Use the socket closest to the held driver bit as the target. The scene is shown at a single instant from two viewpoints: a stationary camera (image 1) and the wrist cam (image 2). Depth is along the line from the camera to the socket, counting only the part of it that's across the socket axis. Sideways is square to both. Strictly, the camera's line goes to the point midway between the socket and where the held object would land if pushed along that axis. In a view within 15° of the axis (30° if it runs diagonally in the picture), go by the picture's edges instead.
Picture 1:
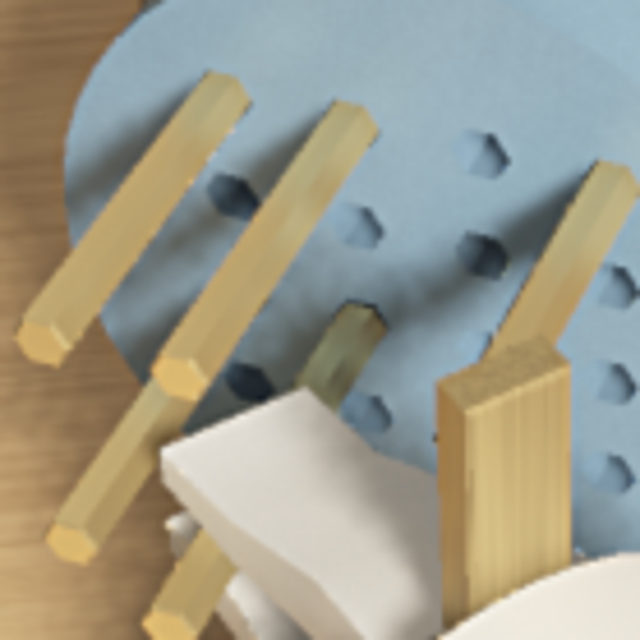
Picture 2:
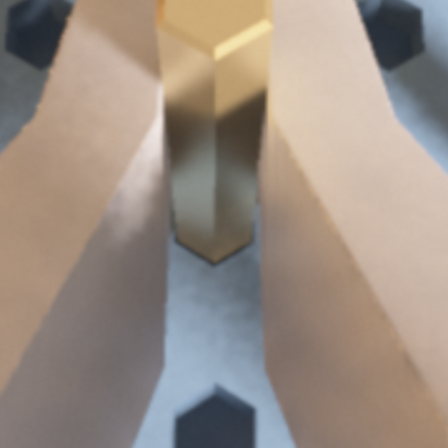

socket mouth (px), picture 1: (361, 321)
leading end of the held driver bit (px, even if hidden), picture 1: (361, 322)
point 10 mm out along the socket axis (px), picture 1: (329, 373)
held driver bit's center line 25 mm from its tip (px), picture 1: (277, 455)
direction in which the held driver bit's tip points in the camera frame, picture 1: [0.31, -0.64, 0.70]
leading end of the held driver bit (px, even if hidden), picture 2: (214, 219)
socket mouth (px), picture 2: (214, 219)
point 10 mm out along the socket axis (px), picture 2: (214, 191)
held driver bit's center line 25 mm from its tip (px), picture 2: (214, 140)
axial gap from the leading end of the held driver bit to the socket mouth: 0.1 mm
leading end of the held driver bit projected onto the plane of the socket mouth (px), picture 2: (214, 220)
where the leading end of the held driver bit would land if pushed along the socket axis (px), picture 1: (362, 322)
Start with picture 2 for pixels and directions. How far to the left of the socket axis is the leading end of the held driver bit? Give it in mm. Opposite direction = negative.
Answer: 0.0
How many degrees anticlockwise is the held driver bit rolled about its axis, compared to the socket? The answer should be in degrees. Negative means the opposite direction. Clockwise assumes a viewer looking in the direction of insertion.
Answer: 0
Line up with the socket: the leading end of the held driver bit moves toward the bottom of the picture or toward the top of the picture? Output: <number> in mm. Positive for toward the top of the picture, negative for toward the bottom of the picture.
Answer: 0.1
